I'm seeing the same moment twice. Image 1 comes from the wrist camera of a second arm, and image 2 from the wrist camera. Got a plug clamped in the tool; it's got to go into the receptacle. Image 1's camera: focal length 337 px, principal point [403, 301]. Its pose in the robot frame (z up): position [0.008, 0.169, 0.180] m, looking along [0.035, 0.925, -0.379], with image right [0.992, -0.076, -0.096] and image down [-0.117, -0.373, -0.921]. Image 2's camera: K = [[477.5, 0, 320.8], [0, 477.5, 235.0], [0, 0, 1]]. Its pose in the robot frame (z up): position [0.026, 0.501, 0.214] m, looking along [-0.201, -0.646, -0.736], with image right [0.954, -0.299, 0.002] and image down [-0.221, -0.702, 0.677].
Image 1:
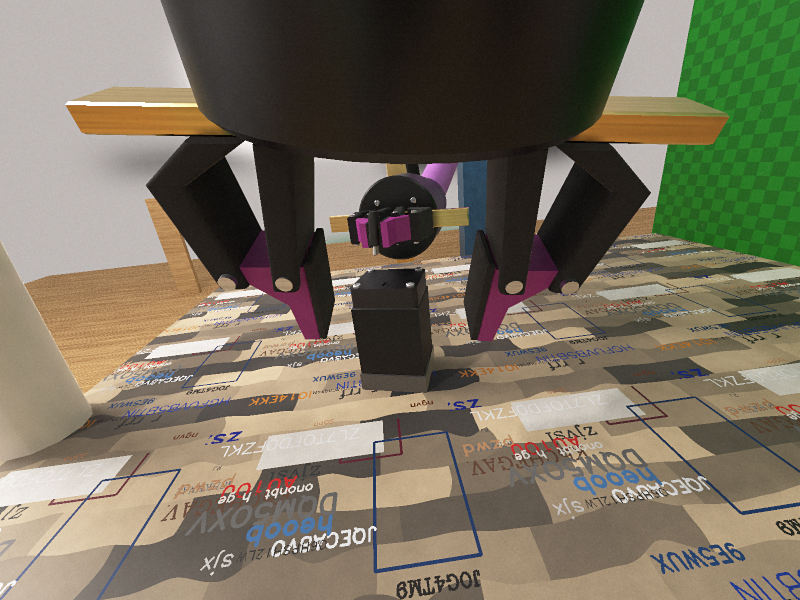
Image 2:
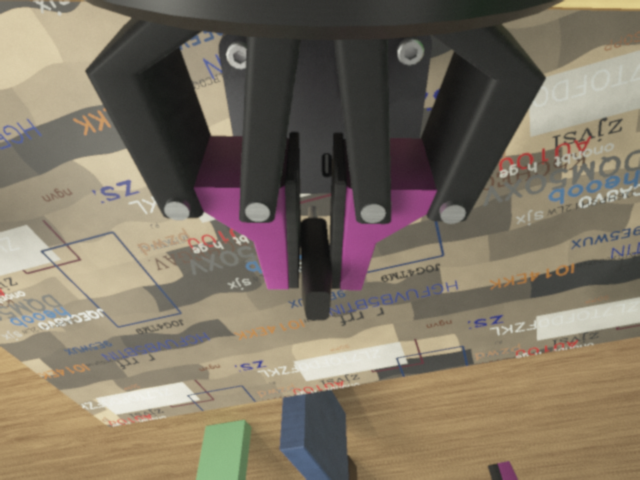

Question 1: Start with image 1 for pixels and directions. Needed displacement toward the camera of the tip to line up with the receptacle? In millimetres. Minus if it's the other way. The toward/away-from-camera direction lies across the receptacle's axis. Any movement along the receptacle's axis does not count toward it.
1.2
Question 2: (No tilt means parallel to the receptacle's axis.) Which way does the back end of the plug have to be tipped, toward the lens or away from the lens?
Toward the lens
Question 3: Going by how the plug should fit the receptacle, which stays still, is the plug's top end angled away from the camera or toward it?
The top end is angled 3 degrees away from the camera.
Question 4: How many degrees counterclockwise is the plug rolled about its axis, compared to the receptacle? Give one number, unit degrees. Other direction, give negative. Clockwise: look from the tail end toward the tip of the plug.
-2
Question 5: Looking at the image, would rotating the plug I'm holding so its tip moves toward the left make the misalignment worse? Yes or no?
Yes
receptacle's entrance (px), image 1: [384, 284]
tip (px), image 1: [376, 254]
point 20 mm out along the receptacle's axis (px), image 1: [381, 259]
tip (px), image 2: [312, 218]
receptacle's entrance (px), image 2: [326, 165]
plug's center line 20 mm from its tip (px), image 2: [315, 268]
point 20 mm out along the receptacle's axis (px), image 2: [327, 207]
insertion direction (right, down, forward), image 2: [0.00, -0.68, 0.74]
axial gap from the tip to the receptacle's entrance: 24.4 mm
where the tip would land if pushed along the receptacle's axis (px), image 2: [313, 165]
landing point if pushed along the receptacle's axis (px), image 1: [380, 284]
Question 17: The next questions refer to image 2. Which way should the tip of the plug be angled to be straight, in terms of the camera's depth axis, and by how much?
Toward the camera, 4°
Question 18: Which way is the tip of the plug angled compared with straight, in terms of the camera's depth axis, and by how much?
Away from the camera, 4°
